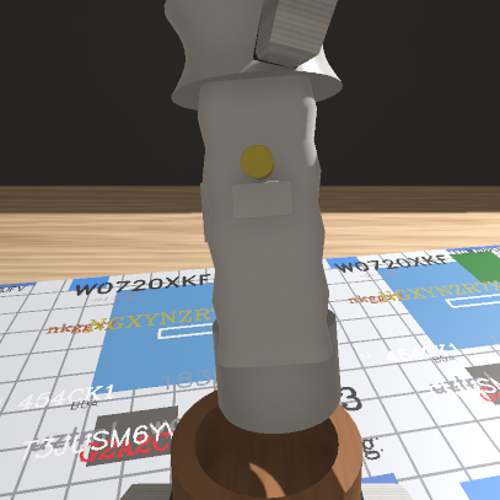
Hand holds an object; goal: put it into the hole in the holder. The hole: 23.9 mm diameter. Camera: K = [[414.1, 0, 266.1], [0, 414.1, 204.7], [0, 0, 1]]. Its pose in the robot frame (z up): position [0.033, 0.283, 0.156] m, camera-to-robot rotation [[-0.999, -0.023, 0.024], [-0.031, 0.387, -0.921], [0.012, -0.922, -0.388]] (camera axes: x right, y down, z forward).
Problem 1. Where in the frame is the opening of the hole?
[266, 435]

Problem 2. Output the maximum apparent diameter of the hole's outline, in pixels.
144 px

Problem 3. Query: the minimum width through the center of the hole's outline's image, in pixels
106 px

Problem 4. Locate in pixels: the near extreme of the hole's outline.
[265, 497]

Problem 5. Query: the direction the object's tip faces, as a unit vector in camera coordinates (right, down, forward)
[0.07, 1.00, 0.03]

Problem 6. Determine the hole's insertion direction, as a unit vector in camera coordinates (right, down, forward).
[0.00, 0.98, 0.18]

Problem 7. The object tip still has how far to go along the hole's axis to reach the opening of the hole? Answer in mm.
5 mm

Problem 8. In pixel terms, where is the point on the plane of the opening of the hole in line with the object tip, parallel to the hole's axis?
[279, 422]

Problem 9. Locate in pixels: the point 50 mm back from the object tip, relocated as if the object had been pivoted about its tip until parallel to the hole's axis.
[281, 102]

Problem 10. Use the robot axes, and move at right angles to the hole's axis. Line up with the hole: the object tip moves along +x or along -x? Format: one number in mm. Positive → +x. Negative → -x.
2

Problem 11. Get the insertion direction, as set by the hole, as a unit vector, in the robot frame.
[-0.02, 0.21, -0.98]

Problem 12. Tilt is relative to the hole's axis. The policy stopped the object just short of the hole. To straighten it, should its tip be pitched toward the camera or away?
Its tip should be pitched away from the camera.

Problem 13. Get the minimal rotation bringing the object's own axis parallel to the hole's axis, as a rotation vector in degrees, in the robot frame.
[-9, -4, -1]

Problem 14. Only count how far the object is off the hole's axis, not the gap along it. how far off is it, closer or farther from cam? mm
farther, 3 mm

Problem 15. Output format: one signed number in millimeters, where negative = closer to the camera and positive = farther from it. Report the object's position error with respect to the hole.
3

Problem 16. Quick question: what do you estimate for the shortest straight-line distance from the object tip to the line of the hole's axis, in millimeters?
4 mm
